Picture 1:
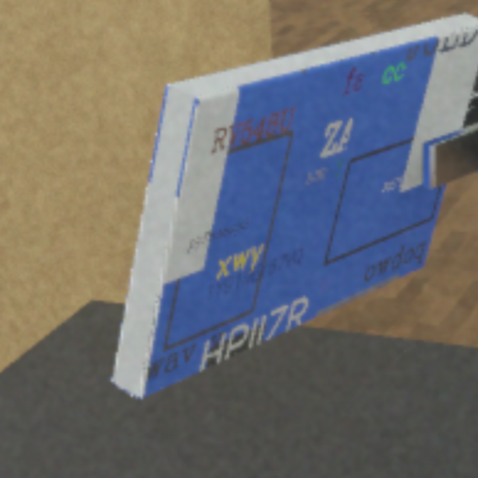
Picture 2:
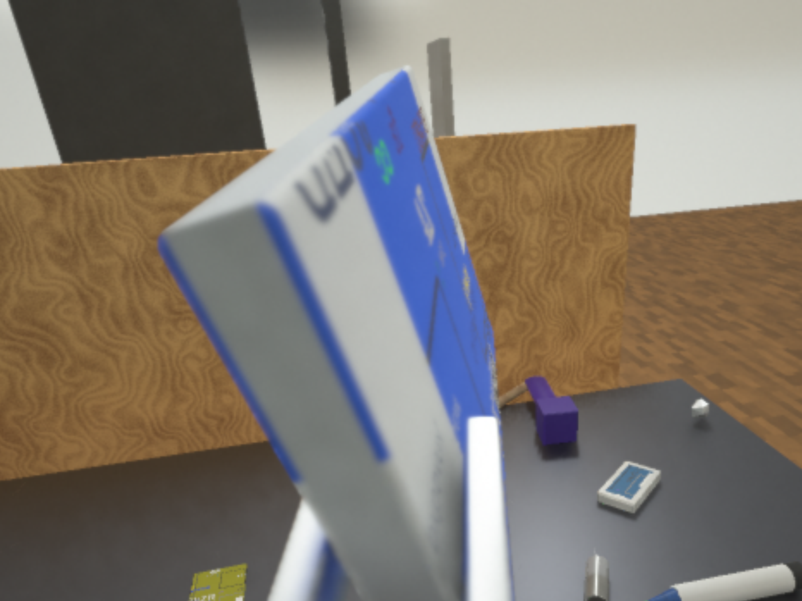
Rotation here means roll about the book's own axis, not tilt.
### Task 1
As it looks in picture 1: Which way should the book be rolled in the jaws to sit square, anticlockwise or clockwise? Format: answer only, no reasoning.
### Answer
anticlockwise
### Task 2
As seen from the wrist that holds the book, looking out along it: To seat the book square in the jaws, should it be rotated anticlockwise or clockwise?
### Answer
clockwise
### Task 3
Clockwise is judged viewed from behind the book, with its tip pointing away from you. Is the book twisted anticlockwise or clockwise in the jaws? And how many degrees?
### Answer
17 degrees anticlockwise
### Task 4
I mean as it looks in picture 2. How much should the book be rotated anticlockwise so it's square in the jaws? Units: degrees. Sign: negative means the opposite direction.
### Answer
-17
